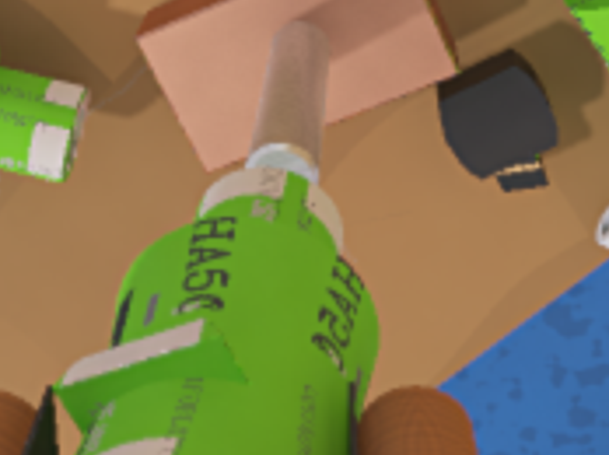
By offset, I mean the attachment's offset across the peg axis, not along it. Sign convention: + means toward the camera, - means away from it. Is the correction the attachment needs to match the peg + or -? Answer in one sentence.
The correction is -.
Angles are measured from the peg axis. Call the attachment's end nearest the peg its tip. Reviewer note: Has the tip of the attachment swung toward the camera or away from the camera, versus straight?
The tip has swung 5° toward the camera.
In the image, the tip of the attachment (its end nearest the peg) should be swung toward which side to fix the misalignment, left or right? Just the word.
left
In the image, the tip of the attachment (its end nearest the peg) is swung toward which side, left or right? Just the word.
right
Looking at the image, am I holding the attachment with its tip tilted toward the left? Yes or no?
No
